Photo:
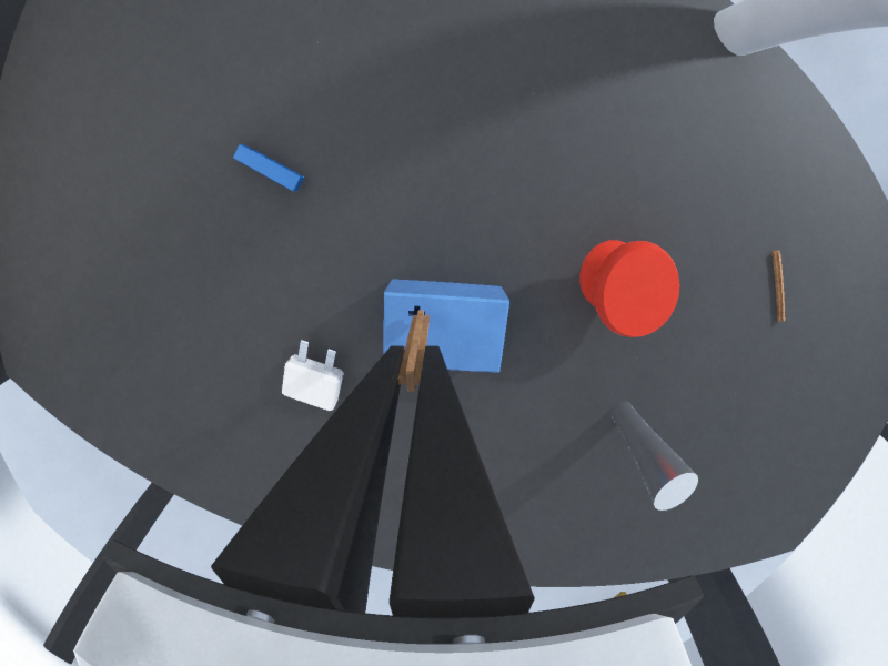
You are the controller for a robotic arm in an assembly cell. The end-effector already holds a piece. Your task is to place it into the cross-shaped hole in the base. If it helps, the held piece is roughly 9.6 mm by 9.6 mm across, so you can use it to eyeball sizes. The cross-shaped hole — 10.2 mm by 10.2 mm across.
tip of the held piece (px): (421, 317)
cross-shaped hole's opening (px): (416, 313)
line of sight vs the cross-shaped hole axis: 19 degrees
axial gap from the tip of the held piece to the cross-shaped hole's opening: 6.8 mm
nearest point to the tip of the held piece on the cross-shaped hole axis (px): (415, 317)
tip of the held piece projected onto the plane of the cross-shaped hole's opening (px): (421, 314)

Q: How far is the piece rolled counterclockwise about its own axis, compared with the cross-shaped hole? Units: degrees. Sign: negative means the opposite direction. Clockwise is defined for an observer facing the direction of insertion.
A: 4

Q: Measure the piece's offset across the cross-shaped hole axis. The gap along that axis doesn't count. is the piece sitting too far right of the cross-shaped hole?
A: yes

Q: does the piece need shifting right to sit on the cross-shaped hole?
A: no
